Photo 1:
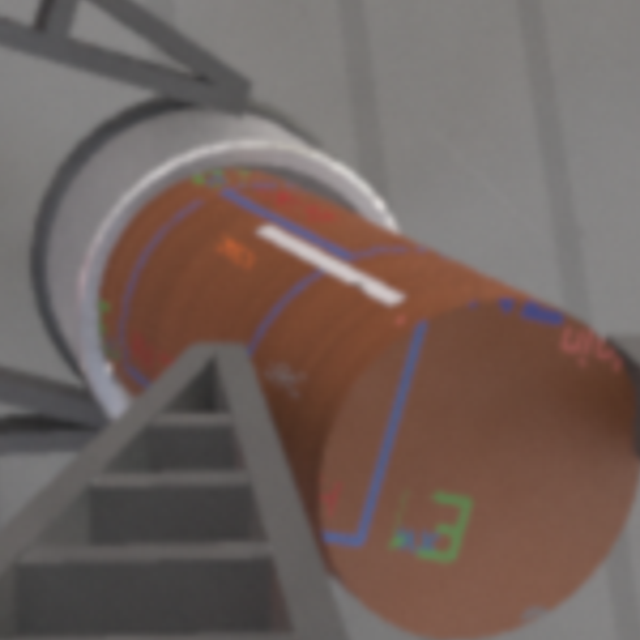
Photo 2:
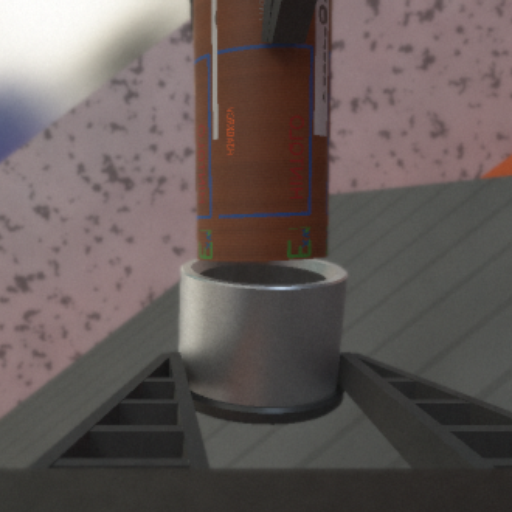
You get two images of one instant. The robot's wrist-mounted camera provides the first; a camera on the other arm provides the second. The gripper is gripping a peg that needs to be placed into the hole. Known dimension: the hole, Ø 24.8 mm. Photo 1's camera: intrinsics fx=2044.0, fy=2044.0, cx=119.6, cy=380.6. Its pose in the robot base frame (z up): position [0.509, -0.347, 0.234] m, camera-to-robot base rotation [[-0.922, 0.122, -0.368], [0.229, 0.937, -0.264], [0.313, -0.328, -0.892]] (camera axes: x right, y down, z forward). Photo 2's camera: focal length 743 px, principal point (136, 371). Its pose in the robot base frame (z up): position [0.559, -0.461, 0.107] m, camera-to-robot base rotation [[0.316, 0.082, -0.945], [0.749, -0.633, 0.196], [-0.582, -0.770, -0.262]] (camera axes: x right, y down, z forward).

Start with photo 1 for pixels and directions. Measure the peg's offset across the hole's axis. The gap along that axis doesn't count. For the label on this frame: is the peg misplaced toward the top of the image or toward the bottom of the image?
Top
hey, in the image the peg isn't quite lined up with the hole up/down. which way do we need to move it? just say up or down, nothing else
down
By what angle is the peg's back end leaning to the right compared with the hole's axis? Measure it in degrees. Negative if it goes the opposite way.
9
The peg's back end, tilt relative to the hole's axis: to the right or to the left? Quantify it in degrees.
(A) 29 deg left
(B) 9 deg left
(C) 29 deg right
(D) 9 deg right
D
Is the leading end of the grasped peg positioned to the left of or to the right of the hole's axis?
Left
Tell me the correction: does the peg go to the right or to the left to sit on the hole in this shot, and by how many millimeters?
To the right, 2.7 millimeters
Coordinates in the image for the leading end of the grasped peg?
(225, 301)
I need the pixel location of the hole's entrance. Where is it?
(247, 313)
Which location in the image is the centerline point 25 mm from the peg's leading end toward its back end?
(332, 372)
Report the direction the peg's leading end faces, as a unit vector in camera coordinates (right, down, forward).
[-0.30, -0.26, 0.92]
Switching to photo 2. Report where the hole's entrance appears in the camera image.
(263, 268)
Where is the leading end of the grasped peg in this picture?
(261, 257)
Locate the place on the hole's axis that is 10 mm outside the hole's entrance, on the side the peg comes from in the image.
(266, 216)
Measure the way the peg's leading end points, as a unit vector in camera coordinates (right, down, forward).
[0.03, 0.98, 0.20]
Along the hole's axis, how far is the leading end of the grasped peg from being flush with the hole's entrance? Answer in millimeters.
2.7 mm
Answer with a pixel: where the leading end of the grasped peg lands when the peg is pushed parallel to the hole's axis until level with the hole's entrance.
(260, 271)
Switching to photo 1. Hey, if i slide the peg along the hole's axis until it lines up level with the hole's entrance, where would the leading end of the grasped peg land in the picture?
(219, 294)
